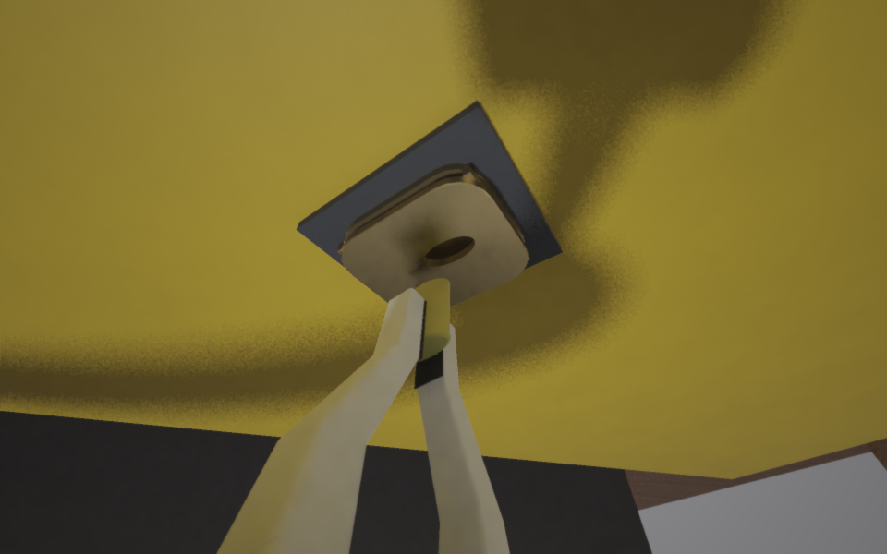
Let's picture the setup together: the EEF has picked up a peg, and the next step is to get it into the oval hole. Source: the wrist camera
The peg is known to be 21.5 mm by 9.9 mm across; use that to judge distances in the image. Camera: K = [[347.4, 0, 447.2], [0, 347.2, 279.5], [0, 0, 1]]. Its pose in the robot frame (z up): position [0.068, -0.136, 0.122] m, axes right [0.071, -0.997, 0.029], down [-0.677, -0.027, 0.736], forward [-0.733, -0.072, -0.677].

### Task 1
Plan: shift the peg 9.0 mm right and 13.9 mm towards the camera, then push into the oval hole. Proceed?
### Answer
Not yet. Swing the peg's rear end 10 degrees away from the camera, pivoting on its leading end. Twist it 3 degrees clockwise, as seen from its rear end. Then make that move, and slide it straight in.

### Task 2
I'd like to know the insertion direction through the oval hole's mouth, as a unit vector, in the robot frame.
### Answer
[0.00, 0.00, -1.00]

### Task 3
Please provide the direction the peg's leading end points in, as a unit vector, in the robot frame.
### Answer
[-0.18, -0.04, -0.98]

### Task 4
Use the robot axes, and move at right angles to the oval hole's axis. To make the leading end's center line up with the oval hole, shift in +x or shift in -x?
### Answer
+x

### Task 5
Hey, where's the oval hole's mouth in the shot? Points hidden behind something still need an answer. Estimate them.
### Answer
(449, 251)

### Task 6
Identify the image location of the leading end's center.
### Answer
(427, 291)

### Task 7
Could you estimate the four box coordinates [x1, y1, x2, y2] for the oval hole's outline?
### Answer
[424, 236, 475, 266]

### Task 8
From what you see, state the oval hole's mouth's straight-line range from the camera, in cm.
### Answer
14.1 cm

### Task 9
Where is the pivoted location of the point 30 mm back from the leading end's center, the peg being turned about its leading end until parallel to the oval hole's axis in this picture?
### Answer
(427, 355)

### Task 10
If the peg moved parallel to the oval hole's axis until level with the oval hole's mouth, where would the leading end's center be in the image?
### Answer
(428, 275)
